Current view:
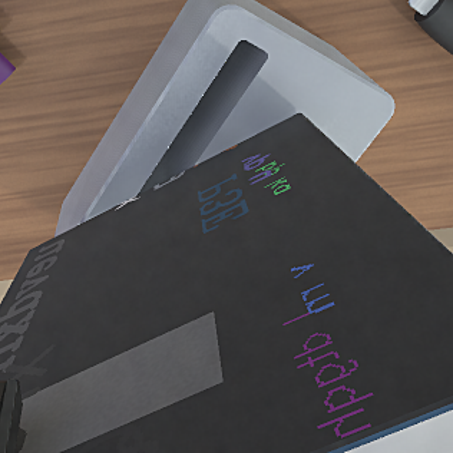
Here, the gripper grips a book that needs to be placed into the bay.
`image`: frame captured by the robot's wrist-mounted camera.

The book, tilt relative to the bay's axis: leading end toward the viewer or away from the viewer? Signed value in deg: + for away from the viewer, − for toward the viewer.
10
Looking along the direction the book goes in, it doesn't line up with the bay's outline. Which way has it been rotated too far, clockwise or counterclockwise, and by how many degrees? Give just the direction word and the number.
clockwise 30
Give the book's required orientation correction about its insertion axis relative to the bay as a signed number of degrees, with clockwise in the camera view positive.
-30°
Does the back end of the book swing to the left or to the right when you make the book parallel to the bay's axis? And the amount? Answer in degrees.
right, 2°
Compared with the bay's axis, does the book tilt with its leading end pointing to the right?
yes
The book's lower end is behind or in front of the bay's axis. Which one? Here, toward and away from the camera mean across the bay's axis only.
behind
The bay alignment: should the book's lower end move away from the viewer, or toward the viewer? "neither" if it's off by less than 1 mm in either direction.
toward
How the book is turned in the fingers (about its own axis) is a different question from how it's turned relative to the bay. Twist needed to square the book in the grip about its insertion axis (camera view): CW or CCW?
CW
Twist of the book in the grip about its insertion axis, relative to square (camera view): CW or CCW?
CCW
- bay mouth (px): (168,176)
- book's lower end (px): (165,196)
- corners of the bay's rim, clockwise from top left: (241,37), (270,54), (106,293), (80,280)
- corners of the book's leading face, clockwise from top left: (27,250), (301,110), (315,136), (41,273)
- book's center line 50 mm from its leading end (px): (162,274)
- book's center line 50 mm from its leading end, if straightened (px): (172,309)
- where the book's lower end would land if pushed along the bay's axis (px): (164,189)
